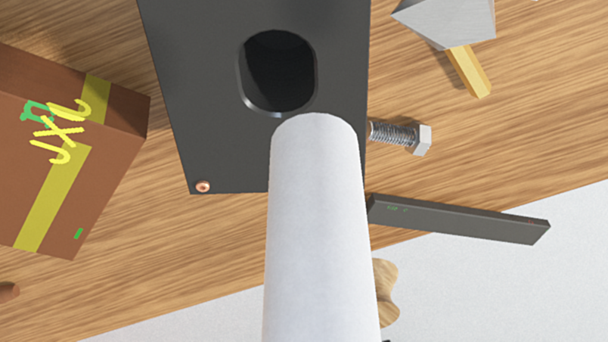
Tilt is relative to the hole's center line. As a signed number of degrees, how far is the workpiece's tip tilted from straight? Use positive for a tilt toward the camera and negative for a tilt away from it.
-2.8°
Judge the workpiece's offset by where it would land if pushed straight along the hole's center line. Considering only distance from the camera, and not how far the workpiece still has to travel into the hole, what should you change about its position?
Move it farther from the camera
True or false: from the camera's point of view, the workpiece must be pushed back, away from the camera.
True
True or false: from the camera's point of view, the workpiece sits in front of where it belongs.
True
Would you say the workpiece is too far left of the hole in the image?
No
